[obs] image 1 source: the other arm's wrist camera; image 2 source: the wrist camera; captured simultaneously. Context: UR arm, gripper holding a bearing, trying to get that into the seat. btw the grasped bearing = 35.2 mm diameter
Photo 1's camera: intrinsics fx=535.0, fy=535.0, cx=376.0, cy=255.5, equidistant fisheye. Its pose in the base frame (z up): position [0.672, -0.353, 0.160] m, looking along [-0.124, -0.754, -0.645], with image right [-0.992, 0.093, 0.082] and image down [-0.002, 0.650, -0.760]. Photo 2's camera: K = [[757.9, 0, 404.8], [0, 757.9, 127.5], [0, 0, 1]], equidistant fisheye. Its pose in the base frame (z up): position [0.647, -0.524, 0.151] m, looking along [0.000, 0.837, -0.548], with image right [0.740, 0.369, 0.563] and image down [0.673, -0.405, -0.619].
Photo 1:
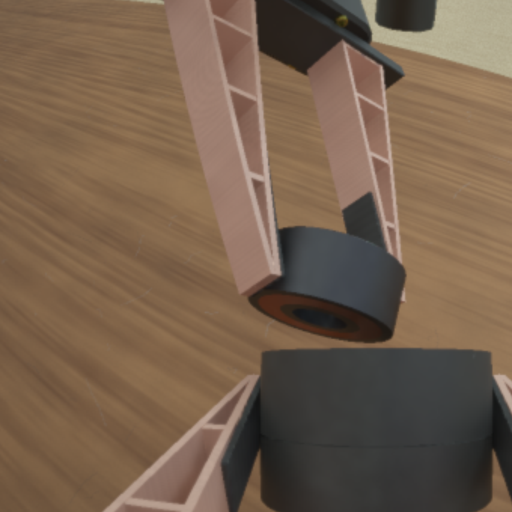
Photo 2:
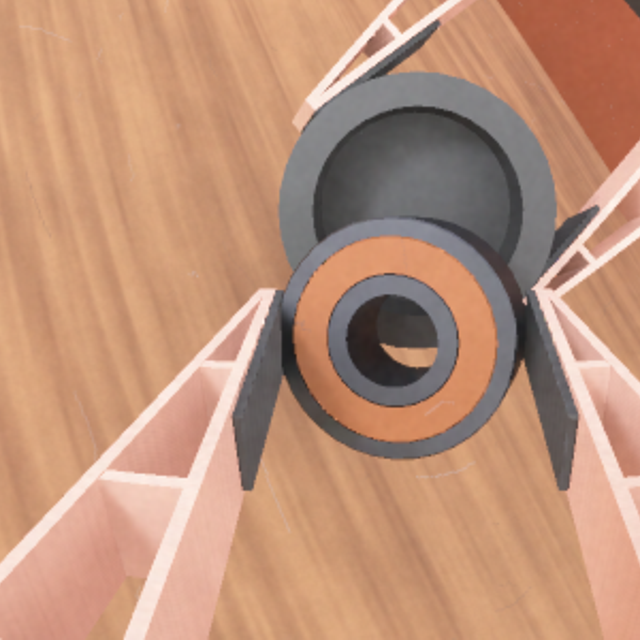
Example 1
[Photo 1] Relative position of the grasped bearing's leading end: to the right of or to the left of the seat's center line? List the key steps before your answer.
Leading end at [319, 319], seat at [376, 355]
Gap along the axis ≈ 9.0 mm
Pushed straight in, it lands at [319, 357]
Its miss has a component of 57.3 px to the left
Scale that way ≈ 4.55 px/mm
Offset = 57.3 / 4.55 = 12.6 mm
Final answer: left

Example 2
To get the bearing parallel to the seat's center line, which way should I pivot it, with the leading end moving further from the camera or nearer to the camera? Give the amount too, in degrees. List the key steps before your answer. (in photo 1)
Leading end at [319, 319]
10 mm back along its center line: [330, 280]
If it were straight, that would be at [320, 277]
The difference has a component of 1.2 px further from the camera
At about 0.83 px/mm, that's 1.2 / 0.83 = 1.4 mm
Its rear end leans asin(1.4 / 10) = 8° that way, so its leading end points nearer to the camera
Final answer: further, 8°

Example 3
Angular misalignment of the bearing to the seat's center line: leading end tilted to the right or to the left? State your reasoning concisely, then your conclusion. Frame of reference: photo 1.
Leading end at [319, 319]
10 mm back along its center line: [330, 280]
If it were straight, that would be at [320, 277]
The difference has a component of 9.5 px to the right
At about 4.19 px/mm, that's 9.5 / 4.19 = 2.3 mm
Its rear end leans asin(2.3 / 10) = 13° that way, so its leading end points to the left
Final answer: left

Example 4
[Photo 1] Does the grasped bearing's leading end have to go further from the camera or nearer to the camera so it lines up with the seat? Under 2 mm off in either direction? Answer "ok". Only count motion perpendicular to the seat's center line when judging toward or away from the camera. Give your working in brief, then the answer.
Leading end at [319, 319], seat at [376, 355]
Gap along the axis ≈ 9.0 mm
Pushed straight in, it lands at [319, 357]
Its miss has a component of 2.8 px further from the camera
Scale that way ≈ 0.22 px/mm
Offset = 2.8 / 0.22 = 12.7 mm
Final answer: nearer
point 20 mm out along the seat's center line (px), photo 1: [376, 261]
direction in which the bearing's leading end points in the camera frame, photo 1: [-0.22, 0.90, -0.38]
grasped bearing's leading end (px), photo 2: [416, 326]
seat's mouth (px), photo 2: [418, 211]
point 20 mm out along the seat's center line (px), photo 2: [422, 219]
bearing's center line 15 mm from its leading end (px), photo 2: [391, 341]
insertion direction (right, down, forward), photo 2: [-0.01, 0.05, 1.00]
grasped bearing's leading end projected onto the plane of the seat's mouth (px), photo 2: [415, 315]
